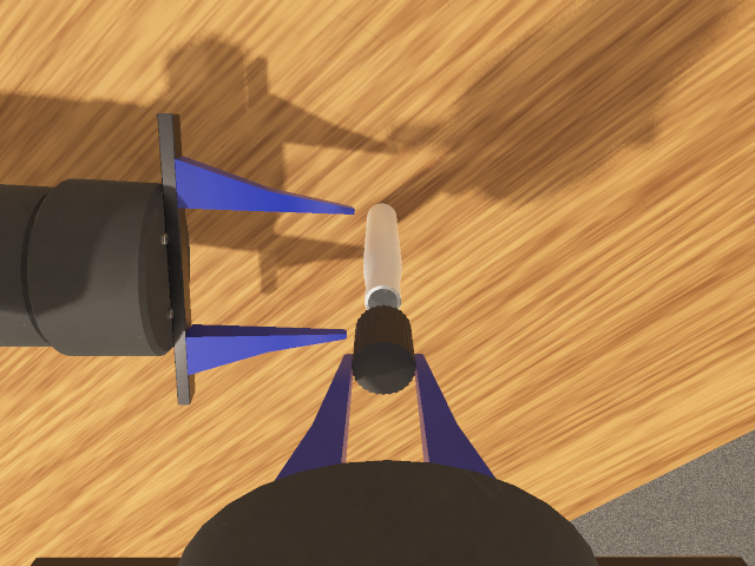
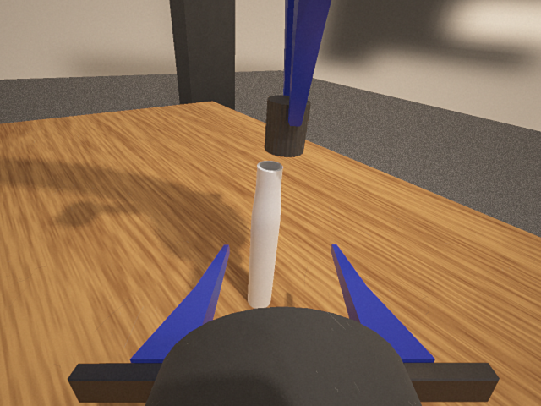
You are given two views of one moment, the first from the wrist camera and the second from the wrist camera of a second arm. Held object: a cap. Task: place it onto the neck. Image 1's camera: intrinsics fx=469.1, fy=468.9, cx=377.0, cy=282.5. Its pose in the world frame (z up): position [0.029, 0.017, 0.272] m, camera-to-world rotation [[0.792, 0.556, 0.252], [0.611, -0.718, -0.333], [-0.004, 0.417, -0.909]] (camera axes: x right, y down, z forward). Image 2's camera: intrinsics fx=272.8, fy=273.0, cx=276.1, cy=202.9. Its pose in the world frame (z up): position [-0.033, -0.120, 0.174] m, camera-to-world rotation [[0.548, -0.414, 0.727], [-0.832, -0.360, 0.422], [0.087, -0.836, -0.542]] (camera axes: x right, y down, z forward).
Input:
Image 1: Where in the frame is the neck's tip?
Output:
(383, 302)

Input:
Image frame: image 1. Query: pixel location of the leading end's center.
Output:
(383, 329)

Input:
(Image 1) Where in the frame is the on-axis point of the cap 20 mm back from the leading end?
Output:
(383, 360)

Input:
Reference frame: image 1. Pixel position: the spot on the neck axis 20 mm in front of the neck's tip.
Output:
(383, 328)

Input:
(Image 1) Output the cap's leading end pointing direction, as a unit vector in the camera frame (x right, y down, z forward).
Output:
[0.00, -0.42, 0.91]

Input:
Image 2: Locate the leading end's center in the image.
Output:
(283, 149)

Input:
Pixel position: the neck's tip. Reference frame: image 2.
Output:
(270, 165)

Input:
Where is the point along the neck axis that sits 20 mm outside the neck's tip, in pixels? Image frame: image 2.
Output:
(273, 129)

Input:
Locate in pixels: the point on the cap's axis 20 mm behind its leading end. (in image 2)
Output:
(288, 110)

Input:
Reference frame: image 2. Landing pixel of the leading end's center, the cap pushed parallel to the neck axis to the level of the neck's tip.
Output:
(282, 166)

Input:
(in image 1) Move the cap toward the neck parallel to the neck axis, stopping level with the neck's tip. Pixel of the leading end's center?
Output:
(383, 317)

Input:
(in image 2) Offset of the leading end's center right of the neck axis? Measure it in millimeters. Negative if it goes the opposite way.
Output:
6.5

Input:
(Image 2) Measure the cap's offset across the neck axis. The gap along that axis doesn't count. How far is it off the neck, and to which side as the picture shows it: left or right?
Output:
6.5 mm to the right

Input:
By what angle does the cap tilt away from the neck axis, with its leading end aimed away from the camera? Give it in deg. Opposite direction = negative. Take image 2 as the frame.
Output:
0.0
